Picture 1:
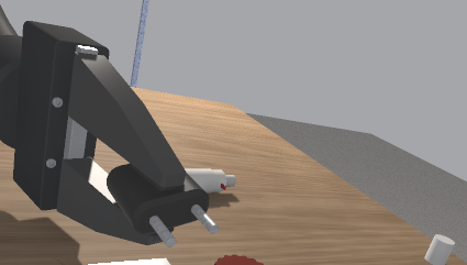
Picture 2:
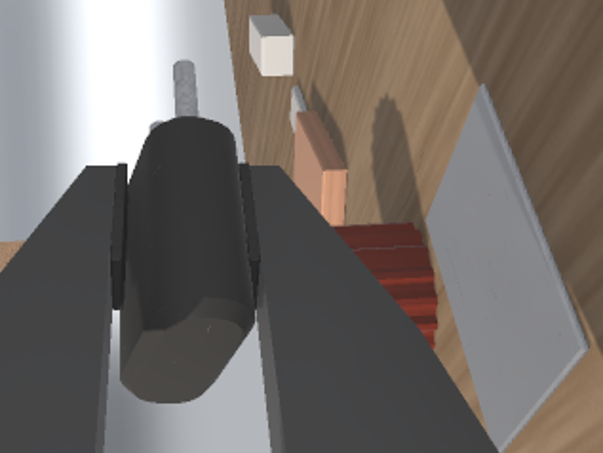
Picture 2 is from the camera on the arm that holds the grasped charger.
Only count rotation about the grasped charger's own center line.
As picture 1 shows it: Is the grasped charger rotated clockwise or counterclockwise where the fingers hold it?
counterclockwise
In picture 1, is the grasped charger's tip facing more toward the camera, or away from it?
toward
